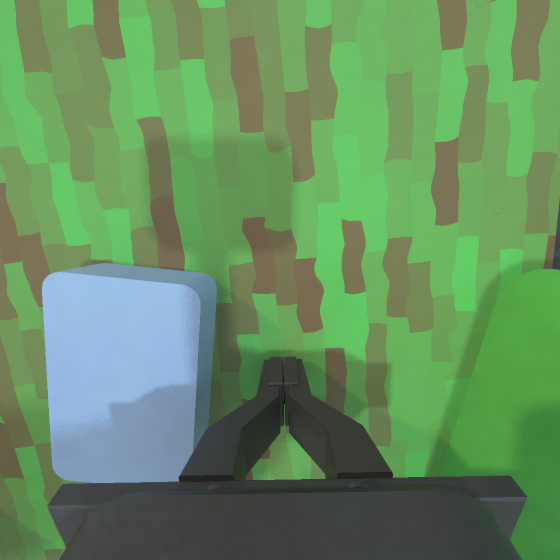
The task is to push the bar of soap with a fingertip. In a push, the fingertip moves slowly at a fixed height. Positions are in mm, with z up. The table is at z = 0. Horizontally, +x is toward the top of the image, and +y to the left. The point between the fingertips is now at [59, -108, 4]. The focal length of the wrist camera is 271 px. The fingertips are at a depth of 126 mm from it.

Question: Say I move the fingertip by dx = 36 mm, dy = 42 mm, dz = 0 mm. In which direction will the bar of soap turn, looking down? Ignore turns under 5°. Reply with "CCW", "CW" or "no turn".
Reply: CCW

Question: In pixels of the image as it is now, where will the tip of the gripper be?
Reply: [187, 300]

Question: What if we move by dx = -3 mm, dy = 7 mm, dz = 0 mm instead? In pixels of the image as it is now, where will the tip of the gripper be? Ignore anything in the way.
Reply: [268, 382]

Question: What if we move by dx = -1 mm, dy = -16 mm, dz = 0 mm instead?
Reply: [318, 379]

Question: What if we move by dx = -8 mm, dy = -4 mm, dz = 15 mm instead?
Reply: [293, 414]

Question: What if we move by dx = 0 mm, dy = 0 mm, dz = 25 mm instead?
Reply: [284, 413]
